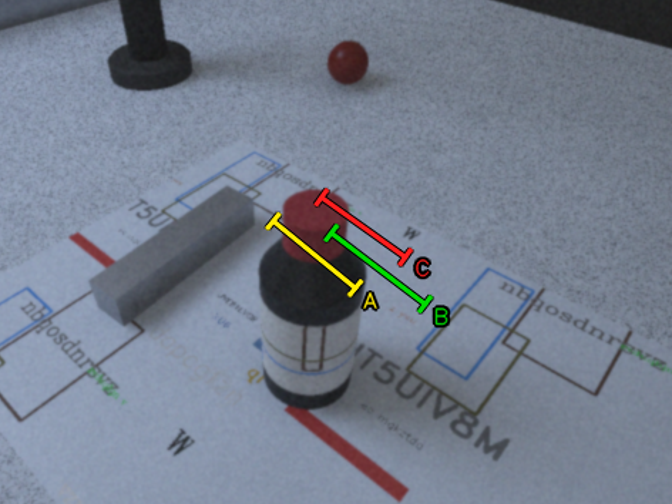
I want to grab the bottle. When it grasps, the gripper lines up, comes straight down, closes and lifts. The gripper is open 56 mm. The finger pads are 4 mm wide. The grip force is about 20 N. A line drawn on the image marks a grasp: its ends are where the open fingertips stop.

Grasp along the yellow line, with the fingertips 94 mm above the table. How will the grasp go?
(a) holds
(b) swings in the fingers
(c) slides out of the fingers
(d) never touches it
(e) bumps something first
a
